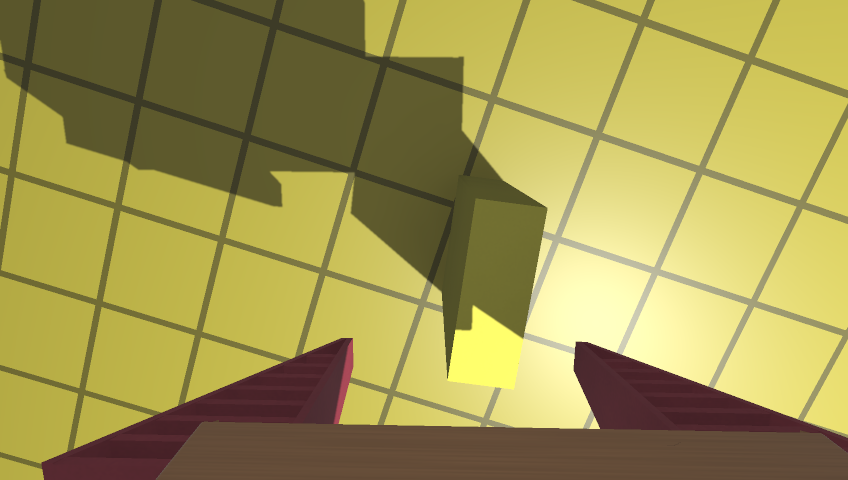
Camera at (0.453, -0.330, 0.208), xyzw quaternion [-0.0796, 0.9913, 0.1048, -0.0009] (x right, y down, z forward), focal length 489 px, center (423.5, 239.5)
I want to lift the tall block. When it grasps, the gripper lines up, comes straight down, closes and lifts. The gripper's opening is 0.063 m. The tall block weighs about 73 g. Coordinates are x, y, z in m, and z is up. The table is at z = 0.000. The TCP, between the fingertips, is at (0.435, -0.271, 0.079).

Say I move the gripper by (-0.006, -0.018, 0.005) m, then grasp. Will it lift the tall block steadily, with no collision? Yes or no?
No

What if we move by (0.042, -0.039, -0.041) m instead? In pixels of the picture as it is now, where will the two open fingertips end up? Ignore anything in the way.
(268, 180) and (448, 182)
